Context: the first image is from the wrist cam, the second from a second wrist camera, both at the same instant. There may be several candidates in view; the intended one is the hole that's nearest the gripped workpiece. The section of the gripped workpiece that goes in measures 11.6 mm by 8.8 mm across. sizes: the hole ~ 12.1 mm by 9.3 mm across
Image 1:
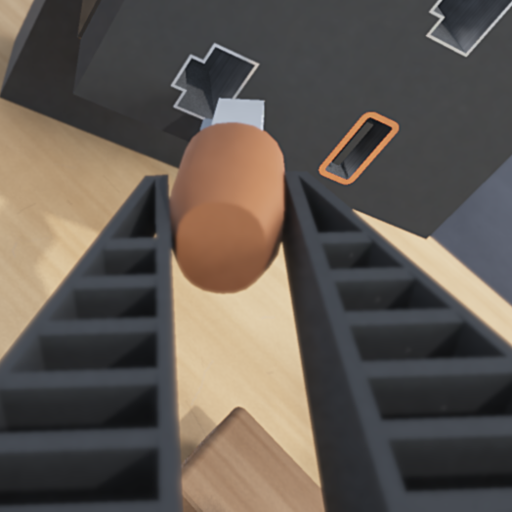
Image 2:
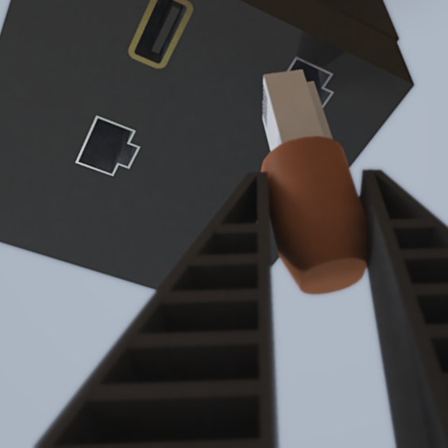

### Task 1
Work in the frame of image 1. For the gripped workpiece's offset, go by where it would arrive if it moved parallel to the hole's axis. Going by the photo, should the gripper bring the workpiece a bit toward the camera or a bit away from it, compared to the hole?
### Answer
A bit toward the camera, 5 mm.
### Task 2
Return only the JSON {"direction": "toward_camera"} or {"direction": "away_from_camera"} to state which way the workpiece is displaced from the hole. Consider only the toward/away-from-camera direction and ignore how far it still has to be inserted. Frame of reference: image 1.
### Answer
{"direction": "away_from_camera"}
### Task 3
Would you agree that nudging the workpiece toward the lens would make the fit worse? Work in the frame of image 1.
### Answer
No
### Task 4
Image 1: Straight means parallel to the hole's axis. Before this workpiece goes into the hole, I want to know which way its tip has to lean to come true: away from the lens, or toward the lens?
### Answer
Toward the lens
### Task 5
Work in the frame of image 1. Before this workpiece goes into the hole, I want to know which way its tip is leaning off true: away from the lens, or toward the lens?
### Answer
Away from the lens
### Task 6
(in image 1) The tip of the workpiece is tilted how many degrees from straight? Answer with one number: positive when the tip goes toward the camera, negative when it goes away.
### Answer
-18°
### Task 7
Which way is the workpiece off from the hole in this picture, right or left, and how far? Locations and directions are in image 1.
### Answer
Right, 3 mm
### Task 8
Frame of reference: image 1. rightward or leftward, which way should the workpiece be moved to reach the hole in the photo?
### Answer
leftward
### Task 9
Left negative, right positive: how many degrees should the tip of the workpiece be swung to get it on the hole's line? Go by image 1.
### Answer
-7°
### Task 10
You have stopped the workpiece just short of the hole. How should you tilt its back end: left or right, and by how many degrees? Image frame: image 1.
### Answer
Right, 7°
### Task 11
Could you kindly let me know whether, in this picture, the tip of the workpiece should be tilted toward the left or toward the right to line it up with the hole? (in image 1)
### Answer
The tip should be tilted toward the left.
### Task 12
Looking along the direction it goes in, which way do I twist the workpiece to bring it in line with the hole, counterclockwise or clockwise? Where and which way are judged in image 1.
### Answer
Twist it 29° clockwise.
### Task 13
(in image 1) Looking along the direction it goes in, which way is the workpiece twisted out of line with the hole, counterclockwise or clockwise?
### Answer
It's twisted 29° counterclockwise out of line.
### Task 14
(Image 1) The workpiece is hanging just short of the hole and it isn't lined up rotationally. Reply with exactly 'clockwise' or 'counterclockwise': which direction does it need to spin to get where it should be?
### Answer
clockwise
